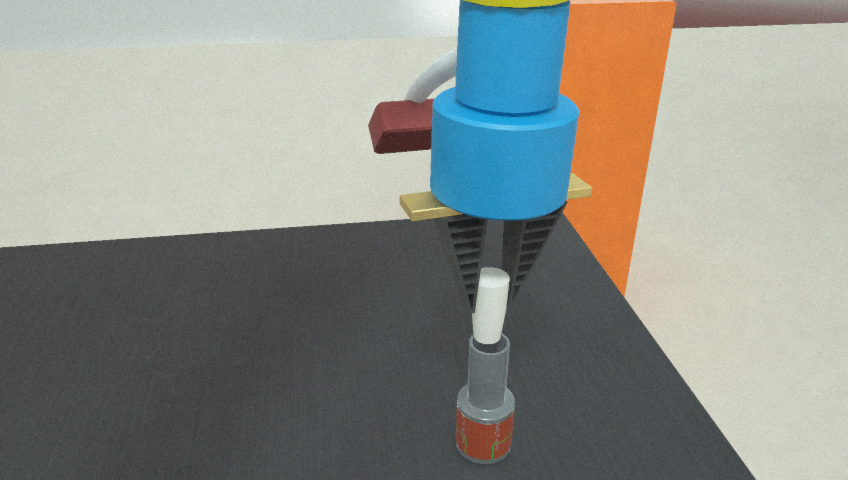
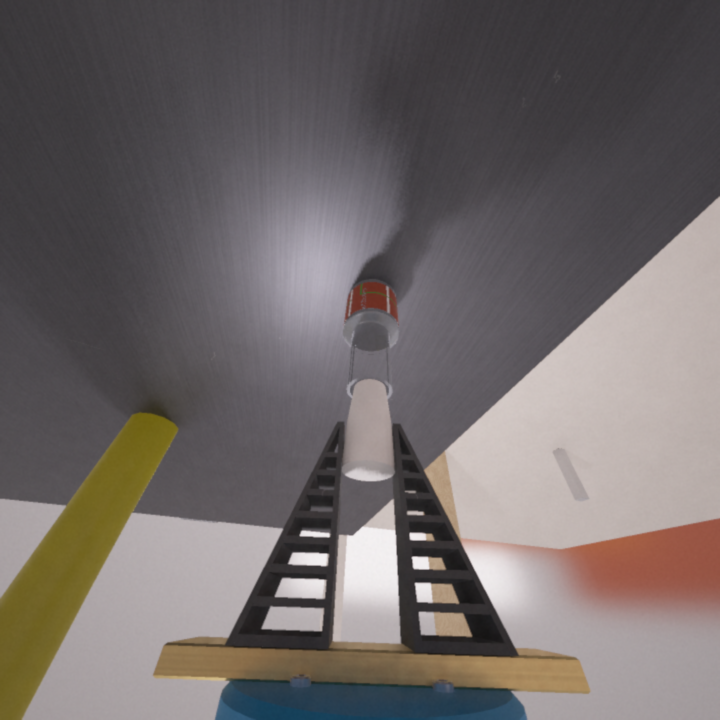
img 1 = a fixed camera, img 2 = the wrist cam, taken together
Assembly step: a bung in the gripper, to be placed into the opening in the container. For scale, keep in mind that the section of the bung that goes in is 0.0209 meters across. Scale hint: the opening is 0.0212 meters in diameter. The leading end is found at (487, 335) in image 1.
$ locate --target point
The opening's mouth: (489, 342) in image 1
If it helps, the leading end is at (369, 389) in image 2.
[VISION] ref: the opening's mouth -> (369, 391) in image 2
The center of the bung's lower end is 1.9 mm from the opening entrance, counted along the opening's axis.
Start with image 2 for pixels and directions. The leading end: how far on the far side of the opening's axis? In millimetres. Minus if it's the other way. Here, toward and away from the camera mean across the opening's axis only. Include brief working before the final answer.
Image 2: leading end at (369, 389), opening at (369, 391)
Image 1: leading end at (487, 335), opening at (489, 342)
Let g be the gap along the axis, d the offset away from image 2's camera, and s the offset to the right in image 2
s ≈ 0.2 mm
In image 2 it looks -1.0 mm out along the axis: 0.8 g + 0.6 d = -1.0
In image 1 it looks 3.8 mm out along the axis: 0.79 g - 0.54 d + 0.3 s = 3.8
Solving: g = 1.9 mm, d = -4.2 mm
=> -4.2
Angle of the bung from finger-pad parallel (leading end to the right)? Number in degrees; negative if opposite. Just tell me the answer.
+2
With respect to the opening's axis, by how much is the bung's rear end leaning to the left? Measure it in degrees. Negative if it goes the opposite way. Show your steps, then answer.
Leading end at (369, 389)
30 mm back along its center line: (368, 442)
If it were straight, that would be at (368, 442)
The difference has a component of 0.0 px to the right
At about 2.24 px/mm, that's 0.0 / 2.24 = 0.0 mm
Its rear end leans asin(0.0 / 30) = 0° that way
=> 0
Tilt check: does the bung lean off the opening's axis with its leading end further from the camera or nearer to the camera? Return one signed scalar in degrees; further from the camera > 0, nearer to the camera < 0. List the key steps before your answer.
If it were straight, the bung would be seen about 52° from end-on
It's seen about 52° from end-on
Its rear end leans 52 - 52 = 0°
=> 0
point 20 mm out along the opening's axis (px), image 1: (491, 315)
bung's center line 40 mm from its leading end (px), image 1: (490, 281)
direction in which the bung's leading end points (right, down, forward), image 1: [0.00, 0.87, 0.49]
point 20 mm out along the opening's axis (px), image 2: (368, 423)
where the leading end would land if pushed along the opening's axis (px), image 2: (369, 386)
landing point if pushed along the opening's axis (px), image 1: (486, 338)
